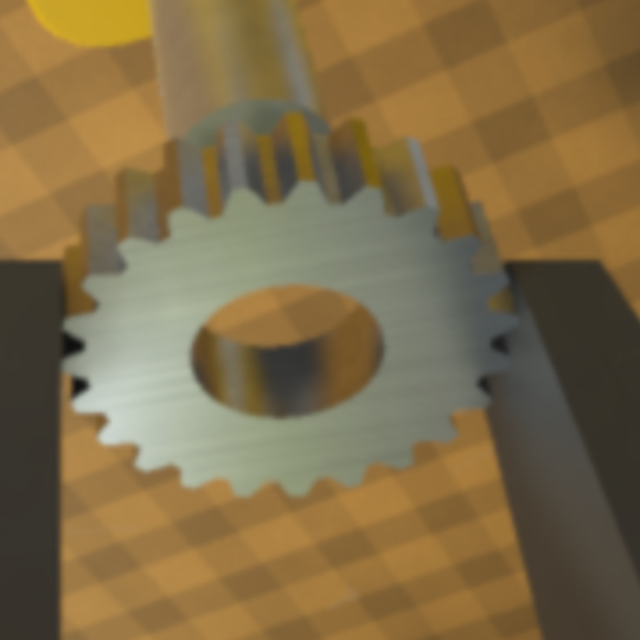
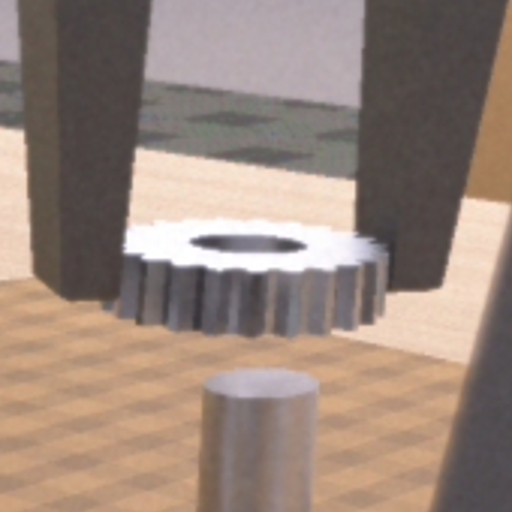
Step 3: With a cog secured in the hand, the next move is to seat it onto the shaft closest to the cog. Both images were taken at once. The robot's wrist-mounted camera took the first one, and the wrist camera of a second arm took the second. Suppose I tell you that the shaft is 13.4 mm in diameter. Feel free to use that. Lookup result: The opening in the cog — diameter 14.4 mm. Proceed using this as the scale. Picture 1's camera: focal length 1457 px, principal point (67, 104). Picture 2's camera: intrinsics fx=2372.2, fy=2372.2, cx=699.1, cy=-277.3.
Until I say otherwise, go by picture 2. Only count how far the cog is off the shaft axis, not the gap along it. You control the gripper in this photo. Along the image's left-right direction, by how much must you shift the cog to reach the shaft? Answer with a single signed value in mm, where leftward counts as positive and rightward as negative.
-3 mm
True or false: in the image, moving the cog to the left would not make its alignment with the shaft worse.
False
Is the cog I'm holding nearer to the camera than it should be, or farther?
It's farther than it should be.
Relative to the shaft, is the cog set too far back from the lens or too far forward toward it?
Too far back from the lens, 5 mm.
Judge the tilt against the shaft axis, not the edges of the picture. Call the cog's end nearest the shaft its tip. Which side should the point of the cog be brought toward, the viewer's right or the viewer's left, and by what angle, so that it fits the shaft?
The viewer's right, 2°
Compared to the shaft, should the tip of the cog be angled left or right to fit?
Right.
